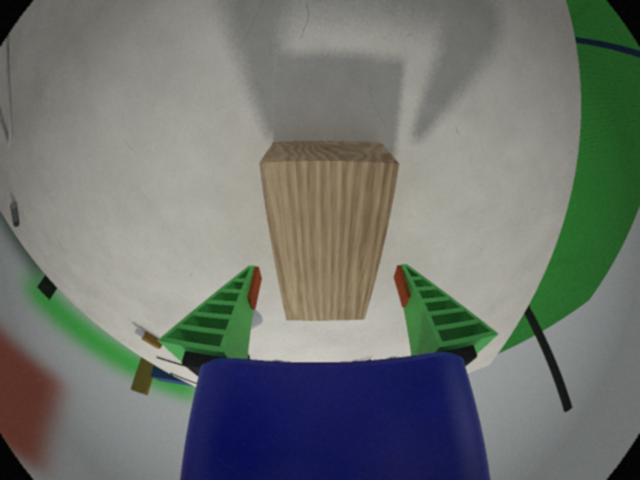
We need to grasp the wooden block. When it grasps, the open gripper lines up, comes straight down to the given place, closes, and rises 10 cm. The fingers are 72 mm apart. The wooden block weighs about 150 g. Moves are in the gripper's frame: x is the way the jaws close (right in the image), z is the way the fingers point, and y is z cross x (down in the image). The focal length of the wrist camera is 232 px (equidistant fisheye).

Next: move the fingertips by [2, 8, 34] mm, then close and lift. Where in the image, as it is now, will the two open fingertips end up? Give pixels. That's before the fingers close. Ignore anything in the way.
[275, 242] and [383, 241]

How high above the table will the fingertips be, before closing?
11 mm

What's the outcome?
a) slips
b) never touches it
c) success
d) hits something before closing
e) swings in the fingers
c

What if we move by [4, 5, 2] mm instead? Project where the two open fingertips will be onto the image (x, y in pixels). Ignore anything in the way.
[269, 276] and [398, 274]

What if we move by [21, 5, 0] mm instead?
[301, 279] and [426, 275]

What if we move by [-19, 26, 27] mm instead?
[247, 268] and [350, 268]

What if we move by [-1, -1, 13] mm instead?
[262, 254] and [387, 253]
